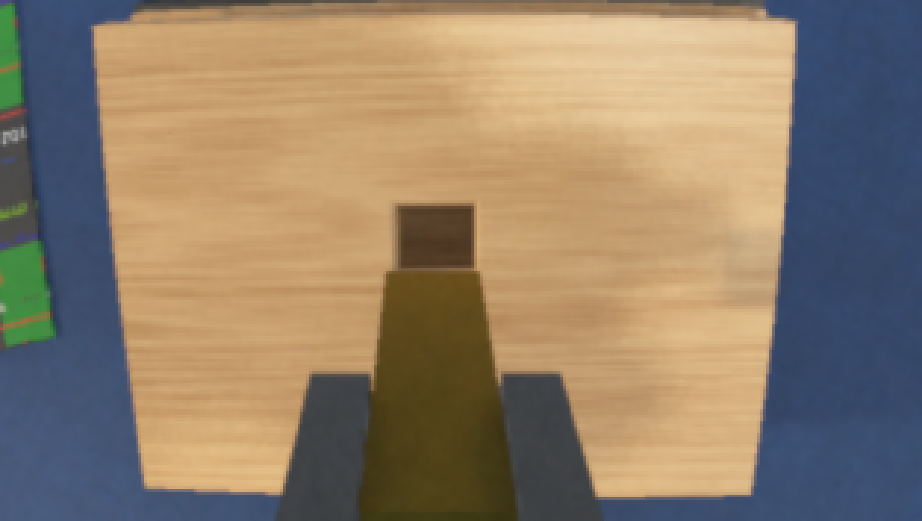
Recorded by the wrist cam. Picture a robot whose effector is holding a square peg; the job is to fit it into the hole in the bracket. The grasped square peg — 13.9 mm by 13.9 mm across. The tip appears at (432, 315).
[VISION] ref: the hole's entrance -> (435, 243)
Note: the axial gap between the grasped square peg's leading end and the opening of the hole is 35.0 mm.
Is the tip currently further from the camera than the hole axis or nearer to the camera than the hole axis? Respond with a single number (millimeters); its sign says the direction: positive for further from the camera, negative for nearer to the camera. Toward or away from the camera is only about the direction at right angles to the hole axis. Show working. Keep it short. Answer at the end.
Tip at (432, 315), hole at (435, 243)
Gap along the axis ≈ 35.0 mm
Pushed straight in, it lands at (442, 243)
Its miss has a component of 1.0 px nearer to the camera
Scale that way ≈ 5.28 px/mm
Offset = 1.0 / 5.28 = 0.2 mm
Answer: -0.2
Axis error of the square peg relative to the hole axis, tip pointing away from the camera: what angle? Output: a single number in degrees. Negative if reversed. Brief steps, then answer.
Tip at (432, 315)
50 mm back along its center line: (436, 482)
If it were straight, that would be at (409, 492)
The difference has a component of 12.4 px nearer to the camera
At about 8.07 px/mm, that's 12.4 / 8.07 = 1.5 mm
Its tail end leans asin(1.5 / 50) = 2° that way, so its tip points further from the camera
Answer: +2
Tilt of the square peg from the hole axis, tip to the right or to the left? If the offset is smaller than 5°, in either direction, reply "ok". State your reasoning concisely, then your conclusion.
Tip at (432, 315)
50 mm back along its center line: (436, 482)
If it were straight, that would be at (409, 492)
The difference has a component of 24.9 px to the right
At about 9.53 px/mm, that's 24.9 / 9.53 = 2.6 mm
Its tail end leans asin(2.6 / 50) = 3° that way, so its tip points to the left
Answer: ok
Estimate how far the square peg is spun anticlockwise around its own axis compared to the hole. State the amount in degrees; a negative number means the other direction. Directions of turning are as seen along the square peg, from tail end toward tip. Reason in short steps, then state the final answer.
Across its tip, its midline runs from (385, 315) to (479, 315)
Matched to the hole, that would run from (385, 316) to (479, 315)
So it's rolled about 1° clockwise
Answer: -1
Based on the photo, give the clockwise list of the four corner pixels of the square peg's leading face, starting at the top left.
(385, 271), (480, 271), (478, 358), (386, 358)
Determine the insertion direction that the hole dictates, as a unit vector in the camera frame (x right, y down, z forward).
[0.06, -0.33, 0.94]
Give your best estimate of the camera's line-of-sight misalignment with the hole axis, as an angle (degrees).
18°
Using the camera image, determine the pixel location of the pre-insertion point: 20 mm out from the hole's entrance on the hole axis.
(429, 281)
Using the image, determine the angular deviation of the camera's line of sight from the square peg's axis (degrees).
21°
